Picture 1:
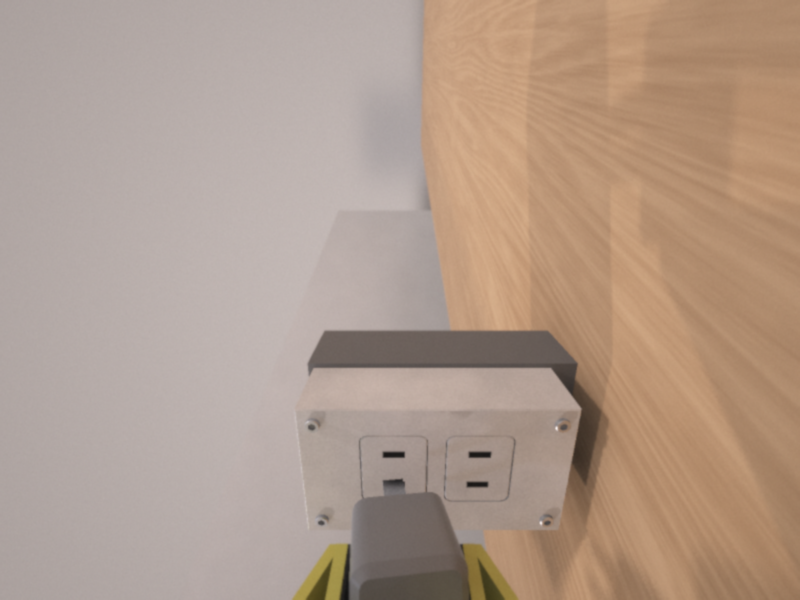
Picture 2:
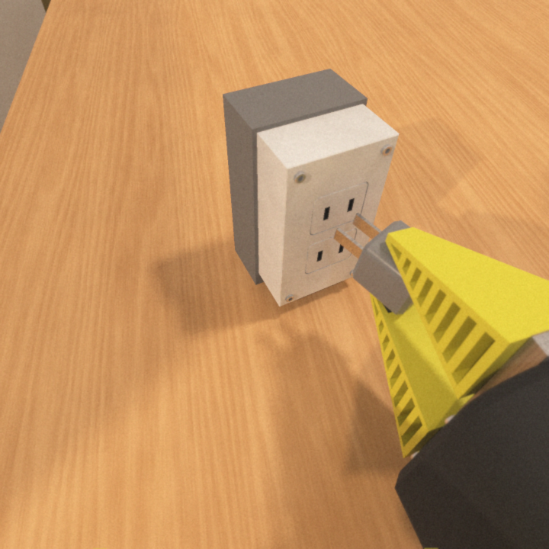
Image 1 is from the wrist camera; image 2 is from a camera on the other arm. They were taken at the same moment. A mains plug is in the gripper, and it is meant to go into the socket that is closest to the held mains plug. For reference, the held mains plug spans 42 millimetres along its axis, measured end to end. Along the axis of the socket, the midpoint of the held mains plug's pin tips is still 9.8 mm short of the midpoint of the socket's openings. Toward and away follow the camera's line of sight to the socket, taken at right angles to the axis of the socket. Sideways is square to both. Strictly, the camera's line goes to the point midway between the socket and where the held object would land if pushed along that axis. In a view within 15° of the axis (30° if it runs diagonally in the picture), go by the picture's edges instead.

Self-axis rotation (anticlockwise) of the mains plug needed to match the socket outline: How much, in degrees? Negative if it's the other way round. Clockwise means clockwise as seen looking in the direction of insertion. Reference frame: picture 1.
0.0
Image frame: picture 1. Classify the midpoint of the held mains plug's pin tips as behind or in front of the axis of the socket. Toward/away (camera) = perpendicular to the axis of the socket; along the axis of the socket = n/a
Behind
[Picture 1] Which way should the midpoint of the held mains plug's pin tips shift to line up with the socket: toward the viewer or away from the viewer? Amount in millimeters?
Toward, 2.9 mm
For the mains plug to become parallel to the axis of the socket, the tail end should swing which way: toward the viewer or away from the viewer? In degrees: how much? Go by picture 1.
Away, 17.5°
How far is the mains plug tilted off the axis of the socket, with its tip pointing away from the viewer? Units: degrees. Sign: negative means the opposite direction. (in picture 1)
17.5
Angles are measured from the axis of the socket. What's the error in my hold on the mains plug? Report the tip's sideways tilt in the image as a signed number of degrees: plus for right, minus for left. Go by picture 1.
-6.4°
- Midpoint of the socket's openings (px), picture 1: (393, 469)
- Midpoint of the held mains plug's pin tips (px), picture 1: (393, 501)
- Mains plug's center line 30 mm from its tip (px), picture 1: (404, 576)
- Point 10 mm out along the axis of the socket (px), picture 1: (393, 494)
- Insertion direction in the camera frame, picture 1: [0.00, -0.33, 0.94]
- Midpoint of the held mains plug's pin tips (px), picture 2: (345, 225)
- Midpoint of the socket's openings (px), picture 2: (338, 209)
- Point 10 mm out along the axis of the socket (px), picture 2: (351, 223)
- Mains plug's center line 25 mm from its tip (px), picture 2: (391, 261)
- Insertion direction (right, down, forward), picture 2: [-0.44, -0.70, 0.56]
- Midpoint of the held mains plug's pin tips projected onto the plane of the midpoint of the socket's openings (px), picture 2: (333, 211)
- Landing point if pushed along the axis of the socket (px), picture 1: (393, 476)
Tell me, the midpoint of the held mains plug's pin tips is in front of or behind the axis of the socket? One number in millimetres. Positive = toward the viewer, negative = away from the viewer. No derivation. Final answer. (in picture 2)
1.7
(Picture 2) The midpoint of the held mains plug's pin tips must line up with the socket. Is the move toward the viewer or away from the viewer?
Away
